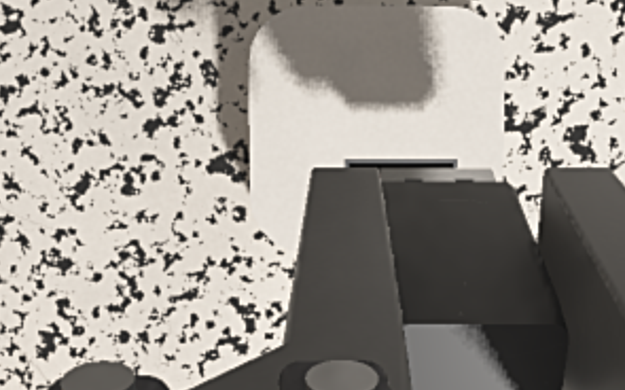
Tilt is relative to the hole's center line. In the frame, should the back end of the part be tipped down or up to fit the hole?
up
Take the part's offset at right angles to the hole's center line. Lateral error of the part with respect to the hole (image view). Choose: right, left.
Right
